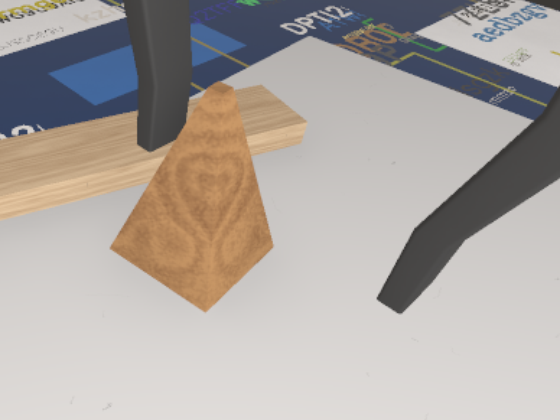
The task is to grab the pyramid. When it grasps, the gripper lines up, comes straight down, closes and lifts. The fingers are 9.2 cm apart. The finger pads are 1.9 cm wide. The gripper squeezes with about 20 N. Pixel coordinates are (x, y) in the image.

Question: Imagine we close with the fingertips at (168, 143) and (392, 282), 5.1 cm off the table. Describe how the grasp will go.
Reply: It's held firmly, and lifts cleanly.
